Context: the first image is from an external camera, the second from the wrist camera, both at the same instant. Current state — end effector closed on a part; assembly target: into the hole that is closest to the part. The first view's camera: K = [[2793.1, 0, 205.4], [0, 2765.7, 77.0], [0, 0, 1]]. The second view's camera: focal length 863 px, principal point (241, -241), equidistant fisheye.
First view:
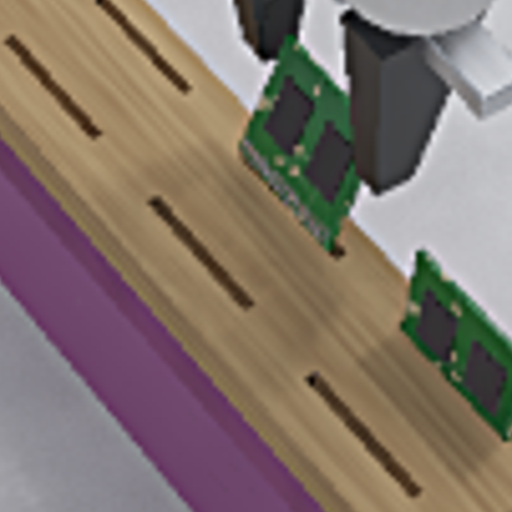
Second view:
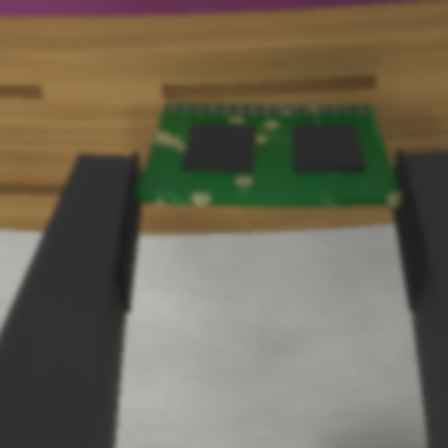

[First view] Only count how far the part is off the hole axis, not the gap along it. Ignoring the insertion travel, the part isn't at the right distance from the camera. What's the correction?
Move it farther from the camera.

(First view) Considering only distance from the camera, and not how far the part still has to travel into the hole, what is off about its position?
It is too close to the camera

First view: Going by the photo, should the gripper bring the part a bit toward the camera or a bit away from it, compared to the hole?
A bit away from the camera, 1 mm.

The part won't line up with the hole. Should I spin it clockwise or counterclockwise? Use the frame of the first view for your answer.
Spin it 3° counterclockwise.

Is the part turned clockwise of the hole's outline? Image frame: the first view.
Yes.

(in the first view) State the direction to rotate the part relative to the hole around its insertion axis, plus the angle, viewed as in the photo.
counterclockwise, 3°

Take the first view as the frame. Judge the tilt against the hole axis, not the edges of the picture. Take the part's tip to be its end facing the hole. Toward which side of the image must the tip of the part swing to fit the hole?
Right

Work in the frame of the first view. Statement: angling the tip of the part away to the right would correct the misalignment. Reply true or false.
true

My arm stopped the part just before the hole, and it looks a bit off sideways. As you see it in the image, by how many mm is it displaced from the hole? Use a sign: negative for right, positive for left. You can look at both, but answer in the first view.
+2 mm

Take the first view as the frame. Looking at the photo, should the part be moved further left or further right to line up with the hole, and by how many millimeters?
Further right, 2 mm

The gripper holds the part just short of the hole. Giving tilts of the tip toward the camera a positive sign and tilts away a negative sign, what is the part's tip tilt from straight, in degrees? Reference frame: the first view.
+14°

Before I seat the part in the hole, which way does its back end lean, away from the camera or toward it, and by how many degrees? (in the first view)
Away from the camera, by 14 degrees.

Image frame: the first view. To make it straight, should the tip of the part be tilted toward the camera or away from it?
The tip should be tilted 14° away from the camera.
